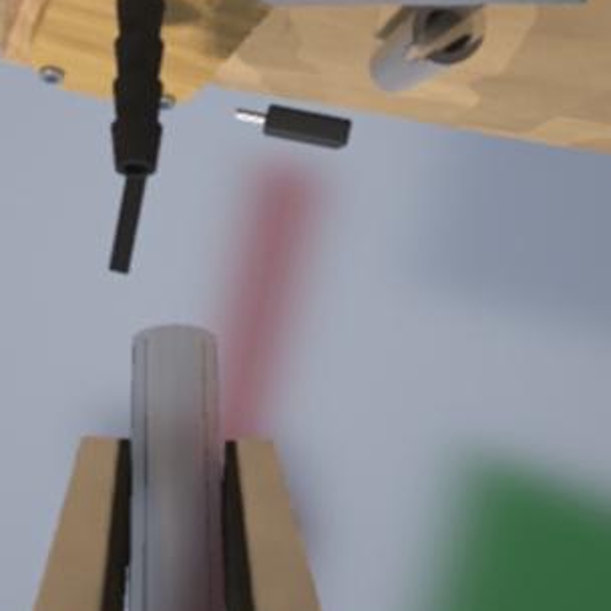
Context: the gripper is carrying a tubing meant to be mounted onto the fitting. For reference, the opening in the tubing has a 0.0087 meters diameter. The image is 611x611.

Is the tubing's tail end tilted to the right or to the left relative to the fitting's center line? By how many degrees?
right, 1.0 deg

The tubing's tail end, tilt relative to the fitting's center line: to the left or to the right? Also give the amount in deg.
right, 1.0 deg

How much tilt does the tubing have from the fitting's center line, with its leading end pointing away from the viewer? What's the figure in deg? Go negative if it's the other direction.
+9.9

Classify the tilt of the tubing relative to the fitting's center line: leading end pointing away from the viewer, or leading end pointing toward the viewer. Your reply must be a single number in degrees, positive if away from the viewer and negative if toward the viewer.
+9.9

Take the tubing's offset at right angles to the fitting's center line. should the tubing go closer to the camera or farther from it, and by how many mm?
closer to the camera, 4.9 mm

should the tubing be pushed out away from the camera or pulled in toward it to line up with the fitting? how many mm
pulled in toward the camera, 4.9 mm

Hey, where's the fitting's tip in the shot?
(135, 169)

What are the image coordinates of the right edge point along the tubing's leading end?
(216, 339)

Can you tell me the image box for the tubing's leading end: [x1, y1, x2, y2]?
[132, 323, 216, 354]

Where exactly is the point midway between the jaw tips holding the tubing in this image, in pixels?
(176, 478)

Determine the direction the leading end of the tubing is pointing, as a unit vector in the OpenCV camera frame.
[-0.01, -0.90, 0.44]

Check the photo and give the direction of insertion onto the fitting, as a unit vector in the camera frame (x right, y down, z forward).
[0.01, -0.96, 0.28]

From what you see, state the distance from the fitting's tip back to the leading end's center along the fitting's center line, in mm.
25.7 mm

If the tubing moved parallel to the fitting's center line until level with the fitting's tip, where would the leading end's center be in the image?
(176, 183)
